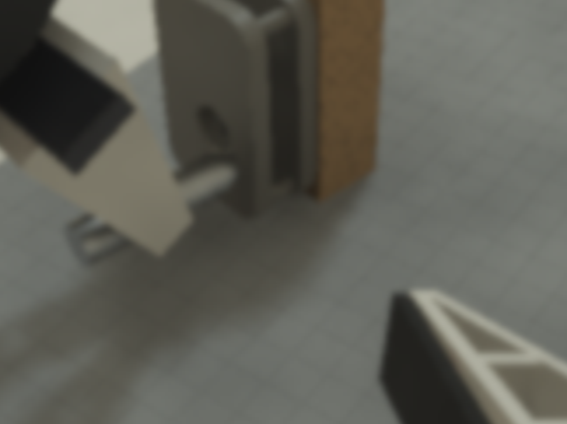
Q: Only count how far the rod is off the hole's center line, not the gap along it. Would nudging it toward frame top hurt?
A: No

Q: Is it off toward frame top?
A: No

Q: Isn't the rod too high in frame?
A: No
